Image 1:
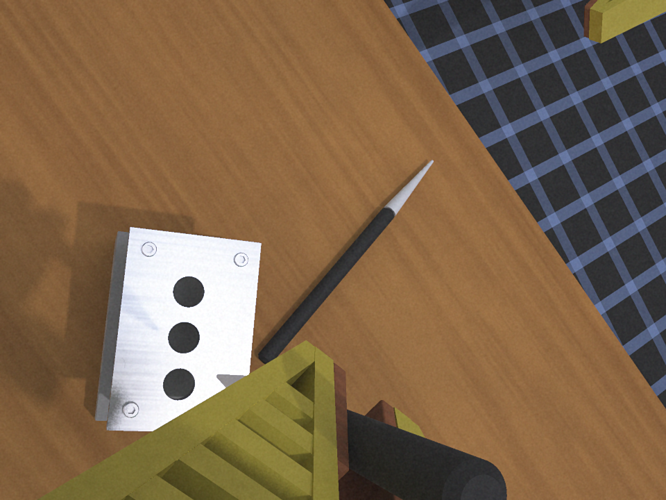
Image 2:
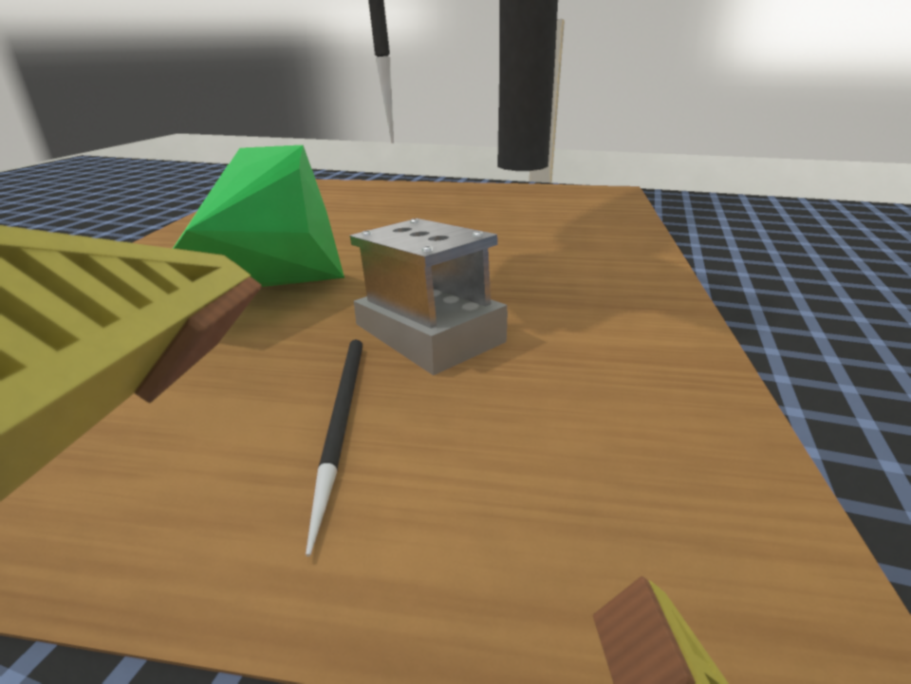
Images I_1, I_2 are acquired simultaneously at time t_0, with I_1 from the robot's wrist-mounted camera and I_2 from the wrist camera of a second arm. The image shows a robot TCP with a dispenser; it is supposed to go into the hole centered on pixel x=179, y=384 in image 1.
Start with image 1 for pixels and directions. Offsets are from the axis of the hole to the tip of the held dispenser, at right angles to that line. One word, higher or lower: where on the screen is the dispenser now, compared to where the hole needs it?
higher
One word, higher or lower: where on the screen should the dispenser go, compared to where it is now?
lower
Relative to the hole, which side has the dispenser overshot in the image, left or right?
Right
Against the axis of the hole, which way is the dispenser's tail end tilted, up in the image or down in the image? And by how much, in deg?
0°
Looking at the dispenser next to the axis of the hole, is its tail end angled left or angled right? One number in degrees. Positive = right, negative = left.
0
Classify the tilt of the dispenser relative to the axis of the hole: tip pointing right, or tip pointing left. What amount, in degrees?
0°
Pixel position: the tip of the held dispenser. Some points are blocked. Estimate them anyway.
[218, 376]
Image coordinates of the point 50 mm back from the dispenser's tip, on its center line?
[279, 405]
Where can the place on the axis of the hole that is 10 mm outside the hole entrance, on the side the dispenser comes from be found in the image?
[184, 388]
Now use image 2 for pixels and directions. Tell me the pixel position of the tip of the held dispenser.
[392, 143]
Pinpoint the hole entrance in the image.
[402, 229]
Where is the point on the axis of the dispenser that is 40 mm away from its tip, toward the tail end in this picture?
[379, 27]
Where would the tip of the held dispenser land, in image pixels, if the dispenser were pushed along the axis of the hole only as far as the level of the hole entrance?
[403, 233]
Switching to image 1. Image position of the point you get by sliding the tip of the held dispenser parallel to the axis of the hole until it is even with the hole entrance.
[194, 364]
